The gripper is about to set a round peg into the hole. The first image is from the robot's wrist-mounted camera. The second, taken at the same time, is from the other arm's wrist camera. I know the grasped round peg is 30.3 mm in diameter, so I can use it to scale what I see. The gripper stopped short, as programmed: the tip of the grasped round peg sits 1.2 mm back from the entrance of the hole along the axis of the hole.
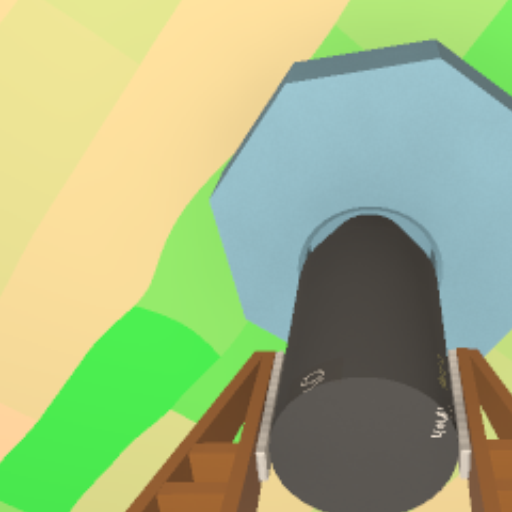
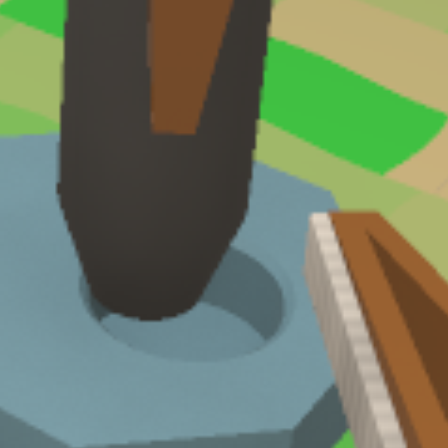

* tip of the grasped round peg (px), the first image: [369, 249]
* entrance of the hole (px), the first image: [370, 272]
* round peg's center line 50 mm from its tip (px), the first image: [366, 379]
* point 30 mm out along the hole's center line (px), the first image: [368, 343]
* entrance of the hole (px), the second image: [186, 289]
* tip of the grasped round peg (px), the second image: [144, 282]
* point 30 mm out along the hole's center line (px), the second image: [201, 142]
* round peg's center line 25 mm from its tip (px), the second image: [155, 161]
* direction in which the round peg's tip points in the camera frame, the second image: [0.00, 0.84, 0.54]
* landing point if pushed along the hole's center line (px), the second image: [144, 288]
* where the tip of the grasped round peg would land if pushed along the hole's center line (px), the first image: [369, 247]
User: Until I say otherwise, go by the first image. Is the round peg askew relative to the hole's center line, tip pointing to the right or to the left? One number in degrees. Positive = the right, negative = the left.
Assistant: 0
